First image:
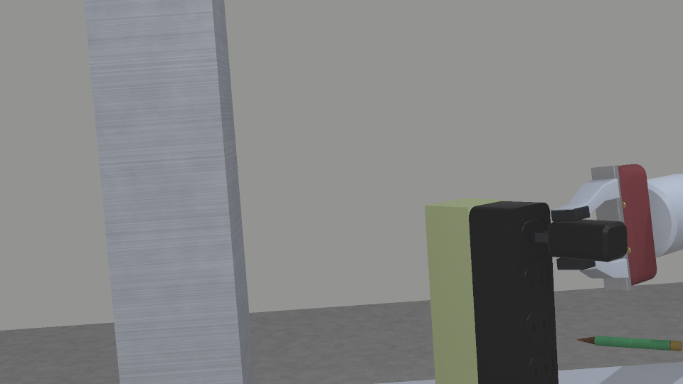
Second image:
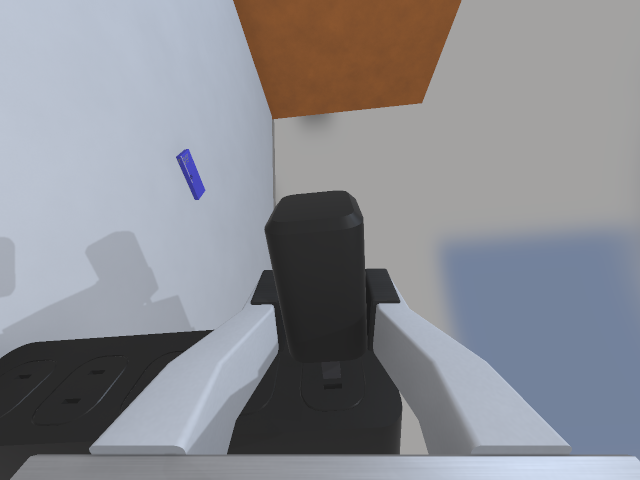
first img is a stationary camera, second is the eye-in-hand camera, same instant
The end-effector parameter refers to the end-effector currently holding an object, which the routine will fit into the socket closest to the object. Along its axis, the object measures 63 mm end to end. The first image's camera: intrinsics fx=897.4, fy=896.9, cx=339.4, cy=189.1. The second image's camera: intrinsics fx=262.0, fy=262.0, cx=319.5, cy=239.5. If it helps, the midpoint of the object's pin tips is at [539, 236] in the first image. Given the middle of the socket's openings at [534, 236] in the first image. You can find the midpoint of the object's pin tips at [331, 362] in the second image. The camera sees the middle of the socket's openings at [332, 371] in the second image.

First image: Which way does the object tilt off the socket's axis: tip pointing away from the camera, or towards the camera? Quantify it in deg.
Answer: 0 degrees

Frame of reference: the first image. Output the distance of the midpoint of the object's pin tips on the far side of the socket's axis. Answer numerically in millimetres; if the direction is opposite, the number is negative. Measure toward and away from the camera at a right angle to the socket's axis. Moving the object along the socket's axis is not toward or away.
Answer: 0.0

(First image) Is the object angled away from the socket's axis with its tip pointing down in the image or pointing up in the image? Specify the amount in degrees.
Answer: 0 degrees

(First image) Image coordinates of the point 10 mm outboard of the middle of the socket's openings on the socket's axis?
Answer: [545, 236]

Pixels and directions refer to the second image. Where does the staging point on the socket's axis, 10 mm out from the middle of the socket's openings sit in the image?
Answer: [330, 352]

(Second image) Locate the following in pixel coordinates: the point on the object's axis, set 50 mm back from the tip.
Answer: [318, 245]

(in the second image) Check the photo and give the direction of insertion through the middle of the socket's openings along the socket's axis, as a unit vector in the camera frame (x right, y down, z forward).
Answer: [0.10, 0.90, 0.42]

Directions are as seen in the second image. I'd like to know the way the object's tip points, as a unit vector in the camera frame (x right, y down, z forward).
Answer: [0.10, 0.90, 0.42]

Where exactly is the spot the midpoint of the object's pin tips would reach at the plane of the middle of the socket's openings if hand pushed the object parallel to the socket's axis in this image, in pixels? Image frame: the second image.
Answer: [332, 371]

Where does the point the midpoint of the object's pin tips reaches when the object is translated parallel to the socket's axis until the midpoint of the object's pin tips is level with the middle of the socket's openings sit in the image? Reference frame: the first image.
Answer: [534, 235]
